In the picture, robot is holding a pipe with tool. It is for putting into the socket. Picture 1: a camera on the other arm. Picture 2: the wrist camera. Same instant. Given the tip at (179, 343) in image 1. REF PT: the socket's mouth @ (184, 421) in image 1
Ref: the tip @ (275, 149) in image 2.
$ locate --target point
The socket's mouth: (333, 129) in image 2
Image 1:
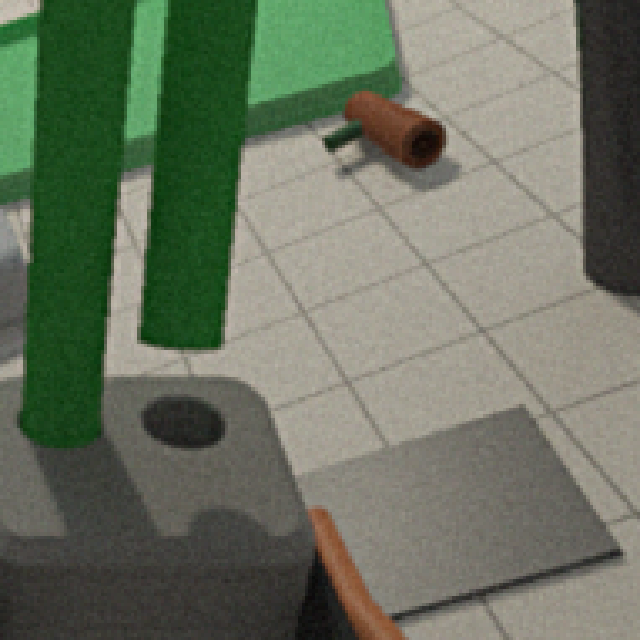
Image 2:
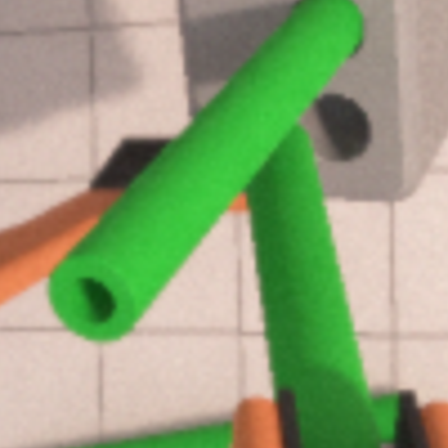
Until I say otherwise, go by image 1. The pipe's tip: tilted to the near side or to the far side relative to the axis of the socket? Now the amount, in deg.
Near side, 22°
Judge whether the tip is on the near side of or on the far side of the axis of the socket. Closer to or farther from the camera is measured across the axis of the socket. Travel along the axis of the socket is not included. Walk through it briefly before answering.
Image 1: tip at (179, 343), socket at (184, 421)
Image 2: tip at (275, 149), socket at (333, 129)
Let g be the gap along the axis, d the offset away from image 1's camera, and s the offset to the right in image 1
s ≈ -1.6 mm
In image 1 it looks 8.4 mm out along the axis: 0.81 g + 0.59 d = 8.4
In image 2 it looks -4.6 mm across the axis (right is positive): 0.92 d + 0.4 s = -4.6
Solving: g = 13.5 mm, d = -4.3 mm
So: Near side
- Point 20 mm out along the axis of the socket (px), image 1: (204, 274)
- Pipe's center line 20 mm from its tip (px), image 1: (197, 158)
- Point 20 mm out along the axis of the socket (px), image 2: (289, 189)
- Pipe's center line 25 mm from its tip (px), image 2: (292, 240)
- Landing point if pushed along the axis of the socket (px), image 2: (305, 110)
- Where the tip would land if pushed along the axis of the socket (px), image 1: (167, 441)
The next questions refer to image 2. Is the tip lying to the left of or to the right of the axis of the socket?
Left
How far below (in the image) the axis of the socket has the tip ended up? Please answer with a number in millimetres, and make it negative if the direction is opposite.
-2.1
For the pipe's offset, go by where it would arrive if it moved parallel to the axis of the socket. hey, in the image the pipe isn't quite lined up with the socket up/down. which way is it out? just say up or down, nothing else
up
